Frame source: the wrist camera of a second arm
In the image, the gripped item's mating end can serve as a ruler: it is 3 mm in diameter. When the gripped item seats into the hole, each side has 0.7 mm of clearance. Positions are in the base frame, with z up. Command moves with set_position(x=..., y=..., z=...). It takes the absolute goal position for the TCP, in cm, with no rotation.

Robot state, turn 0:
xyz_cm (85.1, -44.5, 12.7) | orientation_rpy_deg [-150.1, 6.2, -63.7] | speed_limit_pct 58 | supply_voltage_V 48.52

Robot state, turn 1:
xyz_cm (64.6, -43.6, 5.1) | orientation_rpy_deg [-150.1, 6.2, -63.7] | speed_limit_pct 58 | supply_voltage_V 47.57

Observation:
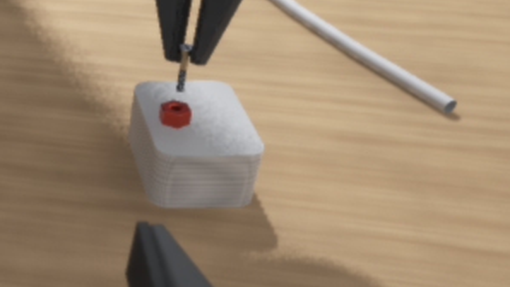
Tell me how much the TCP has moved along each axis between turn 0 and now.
(-20.5, 0.9, -7.6)
